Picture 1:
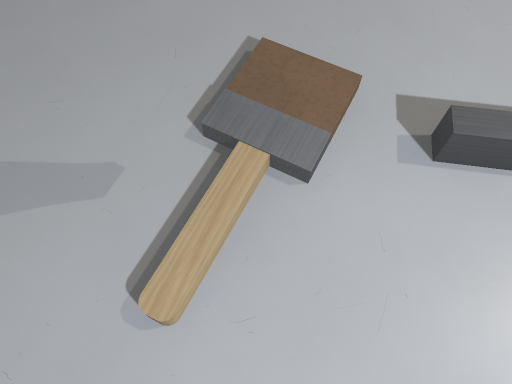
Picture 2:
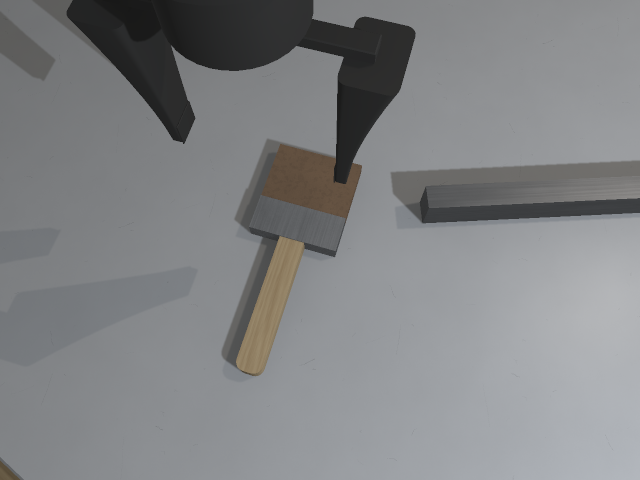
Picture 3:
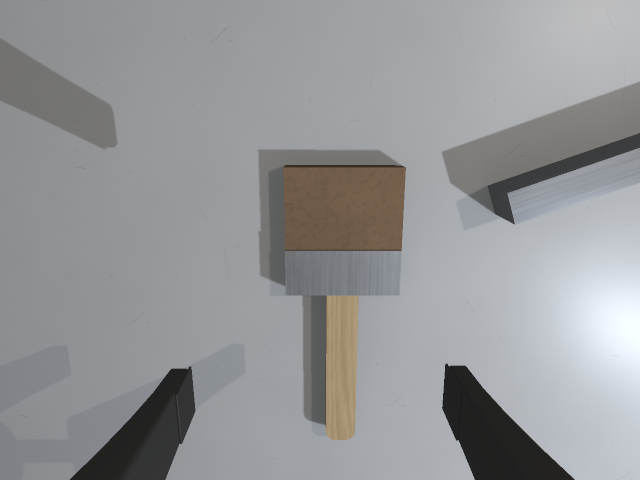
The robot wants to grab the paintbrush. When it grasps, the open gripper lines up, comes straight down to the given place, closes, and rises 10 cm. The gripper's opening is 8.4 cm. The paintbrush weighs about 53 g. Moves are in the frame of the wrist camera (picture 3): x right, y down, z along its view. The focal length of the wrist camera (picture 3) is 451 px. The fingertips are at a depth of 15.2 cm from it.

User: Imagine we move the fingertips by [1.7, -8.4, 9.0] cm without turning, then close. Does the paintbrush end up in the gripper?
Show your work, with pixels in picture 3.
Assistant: Open fingertips: [272, 176] and [429, 174]
Their height above the table: 0.6 cm
Way in: clear.
The fingers overlap it by 0.6 cm from their tips.
Width at the pads: 6.3 cm
Once gripped, the pads press on it head-on.
Weight: about 53 g
Center of mass: [342, 277], 5.8 cm horizontally from the middle of where it's gripped
The pads can hold that.
Answer: Yes.

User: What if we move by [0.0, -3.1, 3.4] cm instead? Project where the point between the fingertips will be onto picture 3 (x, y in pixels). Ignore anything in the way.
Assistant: [319, 285]

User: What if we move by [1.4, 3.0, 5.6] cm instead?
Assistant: [350, 413]

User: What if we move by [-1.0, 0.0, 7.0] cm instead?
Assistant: [299, 340]
